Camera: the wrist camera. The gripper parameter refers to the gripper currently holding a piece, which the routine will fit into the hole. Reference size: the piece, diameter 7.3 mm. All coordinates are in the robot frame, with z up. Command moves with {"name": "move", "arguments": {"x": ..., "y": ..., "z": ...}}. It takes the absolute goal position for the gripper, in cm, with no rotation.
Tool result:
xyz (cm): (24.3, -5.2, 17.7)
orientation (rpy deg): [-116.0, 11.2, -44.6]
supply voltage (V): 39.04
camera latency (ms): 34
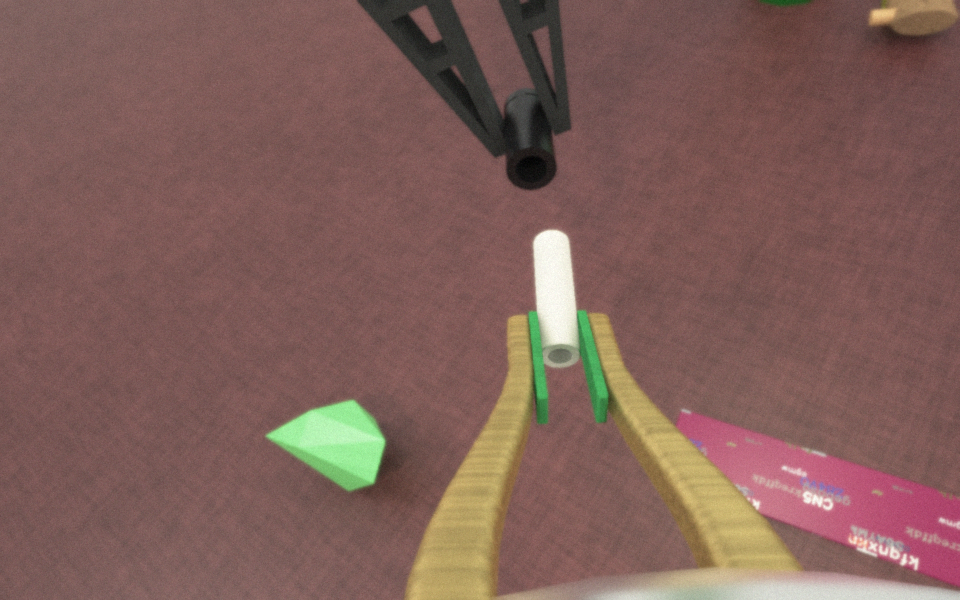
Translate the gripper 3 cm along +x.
{"name": "move", "arguments": {"x": 27.3, "y": -5.2, "z": 17.7}}
